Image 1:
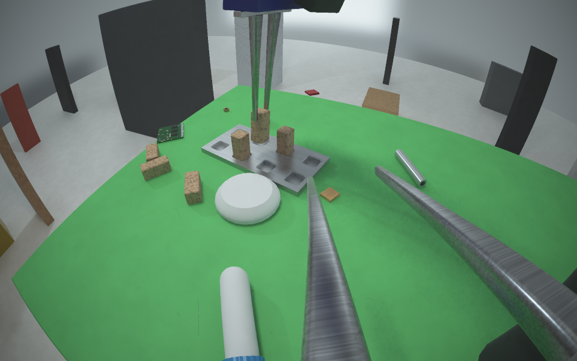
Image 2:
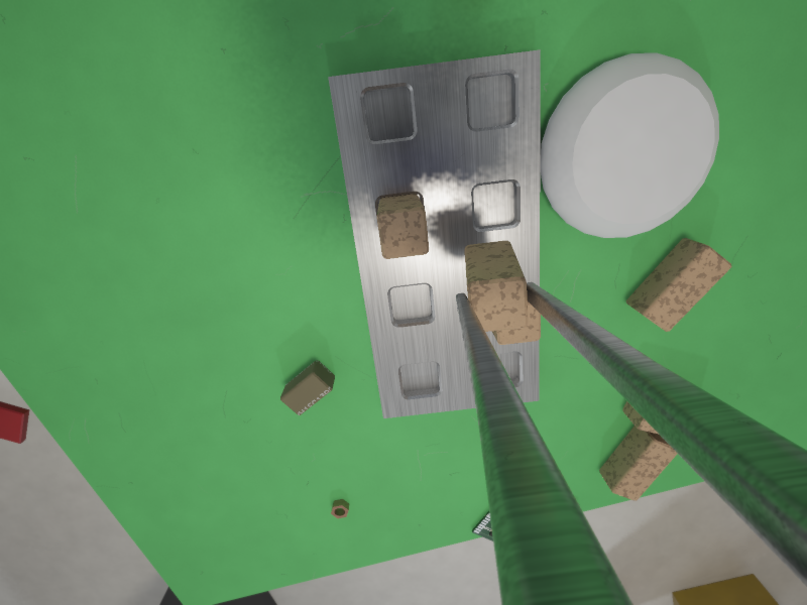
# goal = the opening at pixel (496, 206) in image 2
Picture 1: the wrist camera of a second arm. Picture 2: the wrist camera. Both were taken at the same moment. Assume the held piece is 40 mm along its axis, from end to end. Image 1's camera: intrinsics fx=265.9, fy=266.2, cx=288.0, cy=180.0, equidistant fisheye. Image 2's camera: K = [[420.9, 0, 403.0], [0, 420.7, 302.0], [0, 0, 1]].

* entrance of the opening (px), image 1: (266, 165)
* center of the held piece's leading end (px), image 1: (260, 140)
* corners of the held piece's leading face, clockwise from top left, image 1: (251, 140), (258, 136), (268, 139), (261, 144)
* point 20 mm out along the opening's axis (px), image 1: (266, 152)
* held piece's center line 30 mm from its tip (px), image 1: (260, 117)
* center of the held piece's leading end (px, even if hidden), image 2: (488, 263)
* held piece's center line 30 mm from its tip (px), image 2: (495, 294)
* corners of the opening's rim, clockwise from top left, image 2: (473, 186), (517, 181), (518, 225), (475, 230)
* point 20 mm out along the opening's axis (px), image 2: (508, 214)
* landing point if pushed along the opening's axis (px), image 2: (476, 246)
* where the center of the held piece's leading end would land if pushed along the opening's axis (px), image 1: (260, 157)
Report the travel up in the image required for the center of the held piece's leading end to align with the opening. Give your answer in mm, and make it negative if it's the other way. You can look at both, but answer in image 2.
+18.1
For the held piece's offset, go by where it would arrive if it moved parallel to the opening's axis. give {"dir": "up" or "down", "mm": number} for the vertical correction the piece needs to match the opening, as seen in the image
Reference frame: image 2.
{"dir": "up", "mm": 18.1}
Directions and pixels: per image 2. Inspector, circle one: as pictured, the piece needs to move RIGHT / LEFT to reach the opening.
Right
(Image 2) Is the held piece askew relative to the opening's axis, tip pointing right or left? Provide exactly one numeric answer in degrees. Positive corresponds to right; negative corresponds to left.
+8.0
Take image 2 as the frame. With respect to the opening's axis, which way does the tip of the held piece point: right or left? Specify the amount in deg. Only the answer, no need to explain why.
right, 8.0°
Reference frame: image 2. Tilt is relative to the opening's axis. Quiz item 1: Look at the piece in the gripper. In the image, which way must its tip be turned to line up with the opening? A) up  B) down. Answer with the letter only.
B
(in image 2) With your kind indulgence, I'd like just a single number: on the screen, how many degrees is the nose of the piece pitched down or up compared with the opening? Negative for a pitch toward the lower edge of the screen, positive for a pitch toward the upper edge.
+3.5°
